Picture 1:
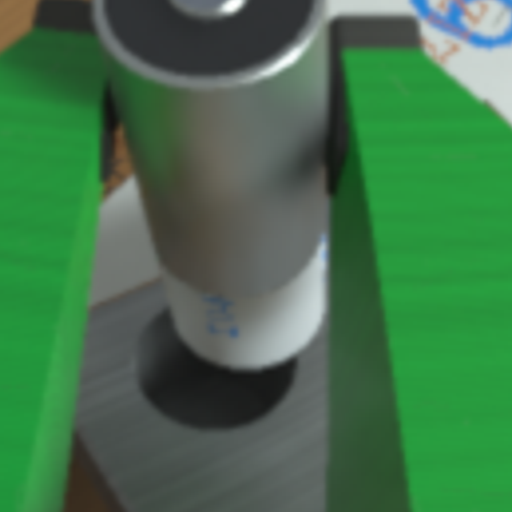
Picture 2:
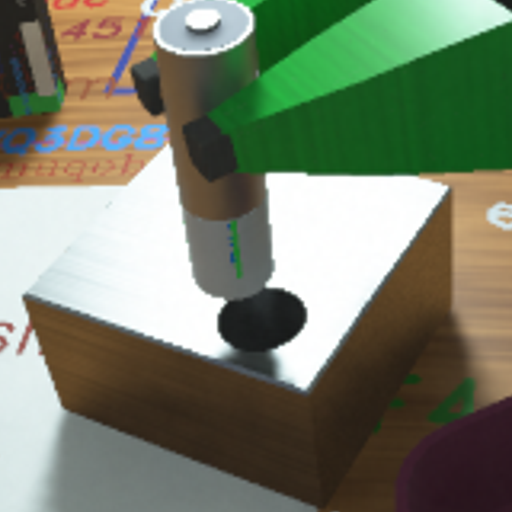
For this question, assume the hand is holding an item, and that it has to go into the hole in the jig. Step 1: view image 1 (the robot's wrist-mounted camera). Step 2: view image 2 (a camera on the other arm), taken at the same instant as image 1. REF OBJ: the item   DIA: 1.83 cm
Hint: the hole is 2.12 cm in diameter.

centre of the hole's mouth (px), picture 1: (215, 361)
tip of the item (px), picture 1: (248, 304)
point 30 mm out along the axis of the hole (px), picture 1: (224, 280)
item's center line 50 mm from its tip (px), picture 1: (221, 96)
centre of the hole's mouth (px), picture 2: (261, 318)
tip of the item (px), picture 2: (233, 269)
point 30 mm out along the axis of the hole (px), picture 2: (245, 215)
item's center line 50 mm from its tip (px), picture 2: (210, 89)
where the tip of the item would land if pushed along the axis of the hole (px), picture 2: (241, 315)
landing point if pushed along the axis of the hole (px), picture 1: (242, 339)
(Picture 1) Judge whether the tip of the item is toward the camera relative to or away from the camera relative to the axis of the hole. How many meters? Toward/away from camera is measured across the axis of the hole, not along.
away, 0.0037 m
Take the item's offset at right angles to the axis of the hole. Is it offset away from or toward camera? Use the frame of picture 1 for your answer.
Away
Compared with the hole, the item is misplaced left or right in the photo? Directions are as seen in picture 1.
Right
